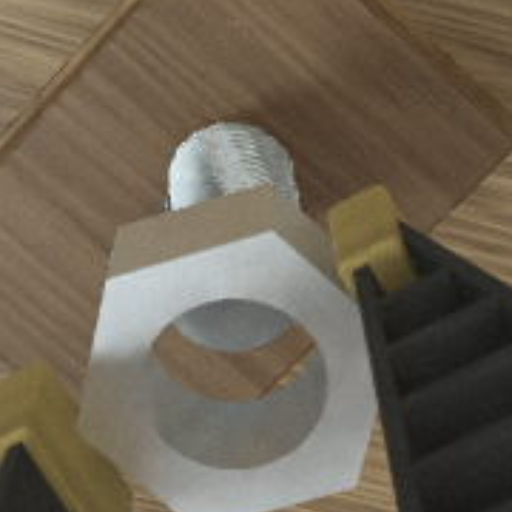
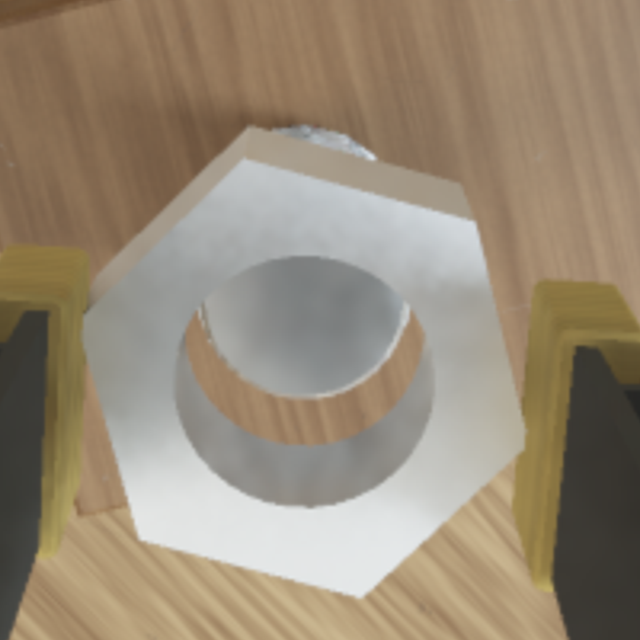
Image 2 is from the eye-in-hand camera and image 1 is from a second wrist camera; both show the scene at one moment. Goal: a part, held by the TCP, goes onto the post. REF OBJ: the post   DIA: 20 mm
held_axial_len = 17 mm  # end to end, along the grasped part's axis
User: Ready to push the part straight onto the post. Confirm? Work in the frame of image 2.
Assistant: Yes. It's lined up and straight, so slide it straight on.
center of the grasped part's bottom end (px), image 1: x=233, y=324
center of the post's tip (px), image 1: x=233, y=286
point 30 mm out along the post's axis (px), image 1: x=234, y=389
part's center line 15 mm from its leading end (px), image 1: x=234, y=378
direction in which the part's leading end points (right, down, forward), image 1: [0.00, -0.32, 0.95]
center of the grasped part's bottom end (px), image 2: x=304, y=331
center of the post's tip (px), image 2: x=303, y=300
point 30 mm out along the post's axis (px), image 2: x=304, y=388
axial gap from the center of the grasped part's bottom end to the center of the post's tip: 12.0 mm
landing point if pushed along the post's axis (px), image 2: x=304, y=299
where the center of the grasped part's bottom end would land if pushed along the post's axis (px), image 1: x=233, y=286
